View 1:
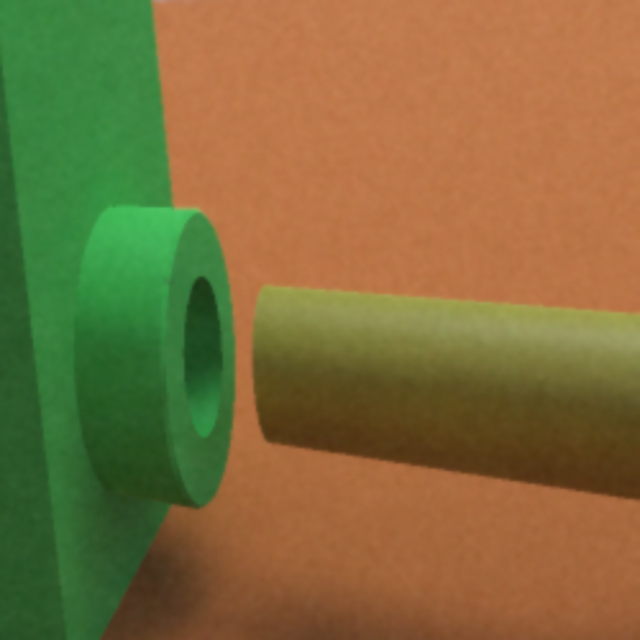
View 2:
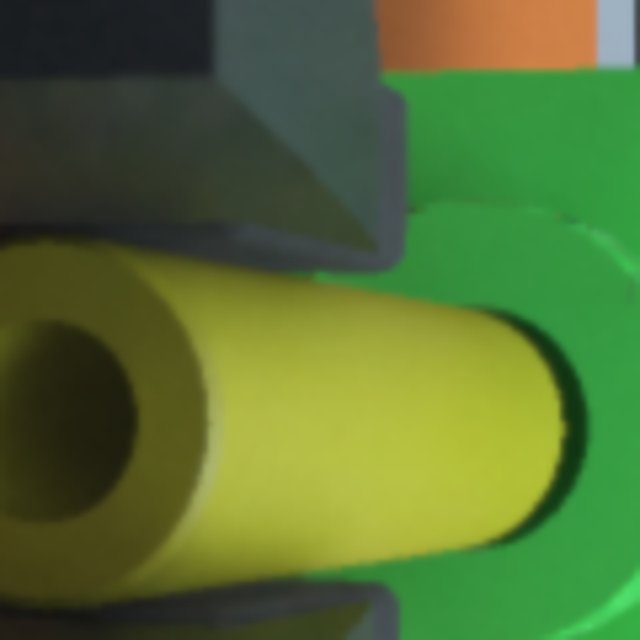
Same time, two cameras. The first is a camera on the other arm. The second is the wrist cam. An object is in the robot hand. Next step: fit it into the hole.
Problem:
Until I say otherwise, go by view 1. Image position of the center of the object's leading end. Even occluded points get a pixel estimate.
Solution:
x=268, y=363
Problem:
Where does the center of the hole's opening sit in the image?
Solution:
x=203, y=355
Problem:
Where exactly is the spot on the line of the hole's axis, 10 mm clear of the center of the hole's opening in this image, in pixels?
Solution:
x=317, y=368
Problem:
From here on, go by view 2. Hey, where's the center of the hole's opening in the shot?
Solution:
x=468, y=427
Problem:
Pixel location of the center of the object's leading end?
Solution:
x=443, y=428
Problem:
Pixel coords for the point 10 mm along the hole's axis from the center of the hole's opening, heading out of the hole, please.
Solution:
x=426, y=427
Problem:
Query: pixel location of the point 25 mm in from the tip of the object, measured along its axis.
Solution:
x=320, y=426
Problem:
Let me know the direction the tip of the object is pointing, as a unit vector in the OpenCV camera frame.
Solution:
[0.27, -0.01, 0.96]
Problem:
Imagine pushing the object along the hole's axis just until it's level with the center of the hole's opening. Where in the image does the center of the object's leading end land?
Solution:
x=467, y=428
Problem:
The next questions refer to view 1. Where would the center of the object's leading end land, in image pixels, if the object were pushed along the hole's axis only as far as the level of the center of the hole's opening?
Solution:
x=204, y=355
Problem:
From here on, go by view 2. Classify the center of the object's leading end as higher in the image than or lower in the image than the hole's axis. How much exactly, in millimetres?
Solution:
0.0 mm
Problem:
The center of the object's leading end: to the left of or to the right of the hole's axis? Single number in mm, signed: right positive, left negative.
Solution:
-0.1
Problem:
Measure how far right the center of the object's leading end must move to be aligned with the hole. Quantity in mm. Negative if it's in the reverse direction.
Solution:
0.1
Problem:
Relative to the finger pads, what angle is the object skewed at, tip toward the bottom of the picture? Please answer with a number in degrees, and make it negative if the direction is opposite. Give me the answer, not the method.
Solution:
0
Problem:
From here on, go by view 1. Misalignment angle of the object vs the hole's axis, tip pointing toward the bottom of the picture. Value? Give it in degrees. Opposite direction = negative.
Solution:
0
